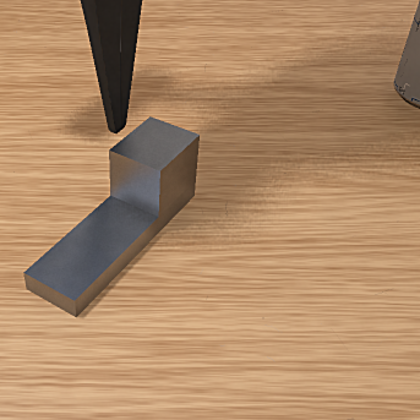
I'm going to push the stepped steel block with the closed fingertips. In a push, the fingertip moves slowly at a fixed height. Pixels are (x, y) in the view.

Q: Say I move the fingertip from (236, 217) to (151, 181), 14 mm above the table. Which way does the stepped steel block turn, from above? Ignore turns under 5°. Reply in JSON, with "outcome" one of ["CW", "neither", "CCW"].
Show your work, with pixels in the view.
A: In the view, it goes mostly left.
The center of mass is at (134, 199).
The push's line passes above the center of mass.
Pushing left, above the center of mass, turns it counterclockwise.
Answer: {"outcome": "CCW"}
